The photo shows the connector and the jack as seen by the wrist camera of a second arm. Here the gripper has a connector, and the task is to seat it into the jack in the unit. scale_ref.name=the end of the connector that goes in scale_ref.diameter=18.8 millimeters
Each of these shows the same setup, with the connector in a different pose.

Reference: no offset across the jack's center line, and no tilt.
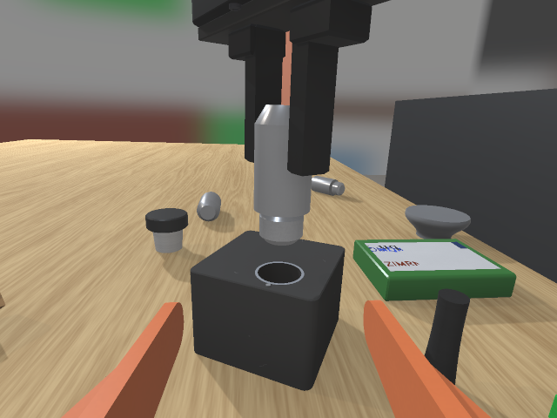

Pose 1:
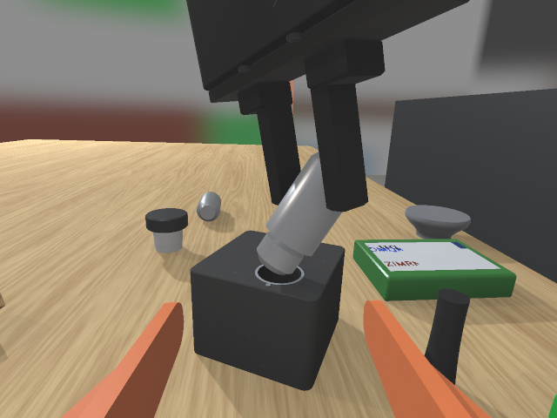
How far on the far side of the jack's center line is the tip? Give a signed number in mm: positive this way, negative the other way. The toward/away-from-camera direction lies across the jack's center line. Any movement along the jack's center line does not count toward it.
-2.7

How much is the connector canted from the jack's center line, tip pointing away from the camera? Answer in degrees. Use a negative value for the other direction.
-5

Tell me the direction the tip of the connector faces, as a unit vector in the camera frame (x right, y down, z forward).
[-0.54, 0.82, 0.17]

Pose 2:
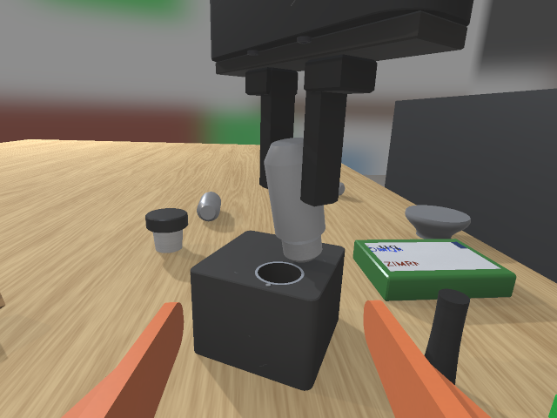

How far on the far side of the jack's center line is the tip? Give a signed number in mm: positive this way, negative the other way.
14.3

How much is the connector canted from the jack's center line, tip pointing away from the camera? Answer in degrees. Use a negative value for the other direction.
7

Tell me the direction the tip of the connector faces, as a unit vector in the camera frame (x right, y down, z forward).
[0.14, 0.91, 0.38]

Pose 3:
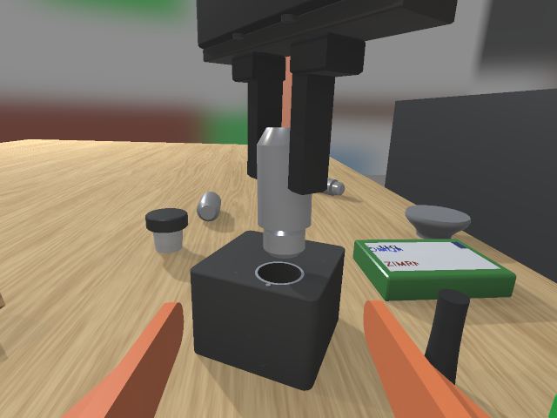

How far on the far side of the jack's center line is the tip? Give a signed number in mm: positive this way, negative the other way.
4.9

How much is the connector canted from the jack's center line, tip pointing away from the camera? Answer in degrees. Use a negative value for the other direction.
-3

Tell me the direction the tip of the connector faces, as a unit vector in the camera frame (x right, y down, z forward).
[0.00, 0.97, 0.23]

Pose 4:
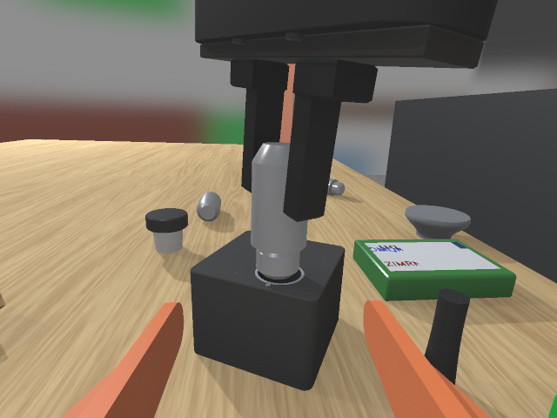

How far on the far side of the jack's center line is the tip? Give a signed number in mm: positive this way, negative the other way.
-2.5

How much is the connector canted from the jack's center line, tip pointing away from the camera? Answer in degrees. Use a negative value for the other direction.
0

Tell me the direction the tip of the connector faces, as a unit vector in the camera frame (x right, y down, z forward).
[-0.04, 0.96, 0.28]

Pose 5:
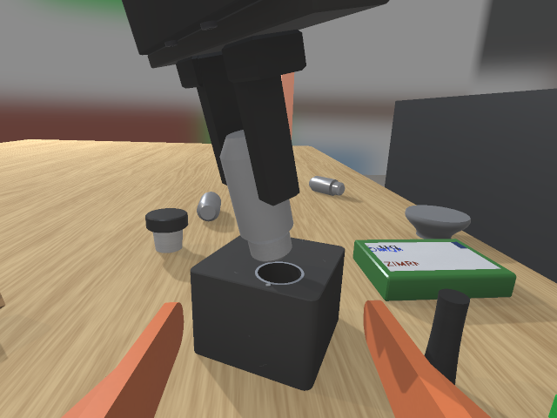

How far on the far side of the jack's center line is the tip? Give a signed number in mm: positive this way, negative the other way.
3.6

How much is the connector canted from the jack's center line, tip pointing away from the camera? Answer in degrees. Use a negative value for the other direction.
8

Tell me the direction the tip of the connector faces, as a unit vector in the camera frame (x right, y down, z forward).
[0.18, 0.89, 0.41]

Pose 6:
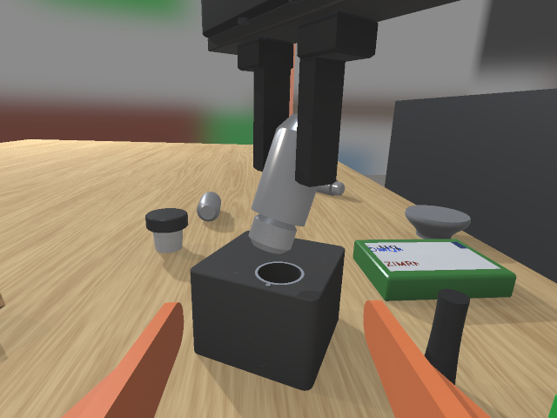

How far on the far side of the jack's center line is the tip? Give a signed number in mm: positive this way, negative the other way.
-3.8

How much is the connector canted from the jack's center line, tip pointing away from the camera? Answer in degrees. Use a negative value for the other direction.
-11

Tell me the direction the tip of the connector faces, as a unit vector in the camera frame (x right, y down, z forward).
[-0.31, 0.95, 0.10]
